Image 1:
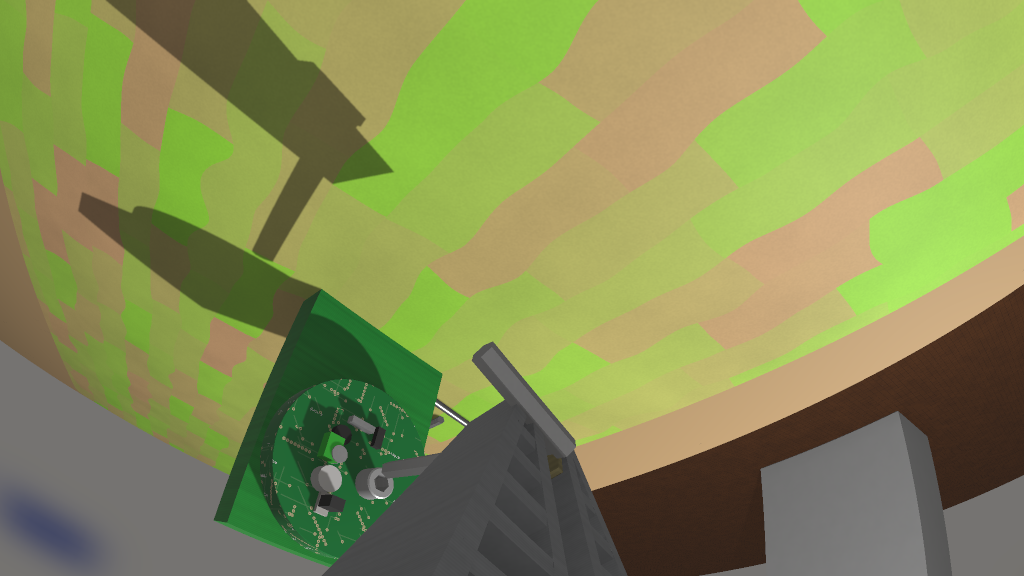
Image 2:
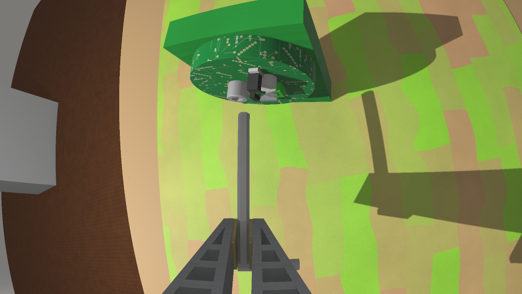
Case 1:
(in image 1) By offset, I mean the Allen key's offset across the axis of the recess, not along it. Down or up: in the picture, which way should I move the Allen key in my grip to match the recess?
down
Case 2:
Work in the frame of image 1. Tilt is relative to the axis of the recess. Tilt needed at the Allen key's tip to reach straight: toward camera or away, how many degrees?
Toward, 7°
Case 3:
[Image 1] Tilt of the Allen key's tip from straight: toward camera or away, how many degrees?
Away, 7°
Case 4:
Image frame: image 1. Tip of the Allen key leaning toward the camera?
No
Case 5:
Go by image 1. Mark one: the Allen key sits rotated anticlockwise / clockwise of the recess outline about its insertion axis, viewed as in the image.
clockwise
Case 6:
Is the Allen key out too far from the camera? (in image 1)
No
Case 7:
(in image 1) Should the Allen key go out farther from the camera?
Yes
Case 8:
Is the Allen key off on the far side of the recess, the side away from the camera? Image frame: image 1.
No
